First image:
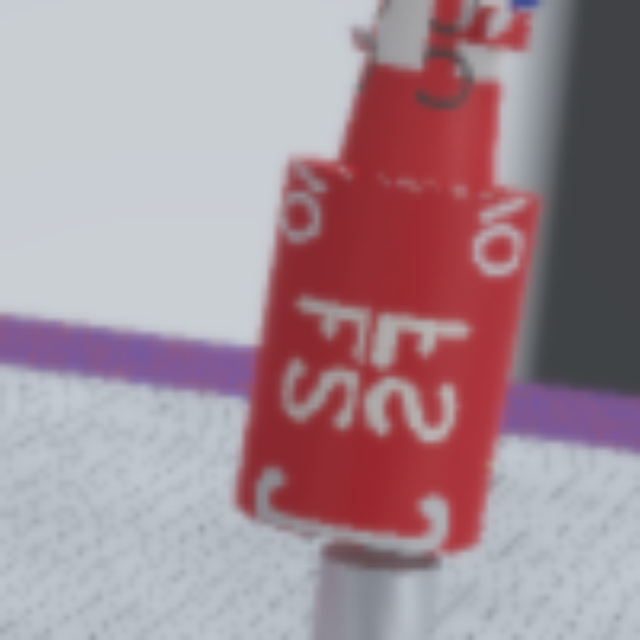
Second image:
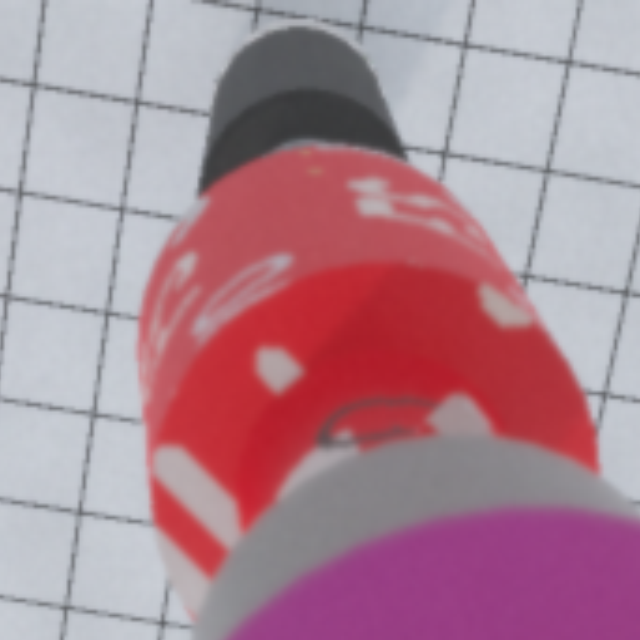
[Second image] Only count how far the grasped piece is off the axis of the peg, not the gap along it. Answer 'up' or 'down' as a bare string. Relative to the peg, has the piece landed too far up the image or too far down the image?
up
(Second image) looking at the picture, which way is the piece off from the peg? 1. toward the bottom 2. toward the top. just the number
2
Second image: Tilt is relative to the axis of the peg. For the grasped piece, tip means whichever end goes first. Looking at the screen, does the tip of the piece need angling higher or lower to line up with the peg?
Lower
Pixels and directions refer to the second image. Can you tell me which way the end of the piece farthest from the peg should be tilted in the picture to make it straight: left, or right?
Left
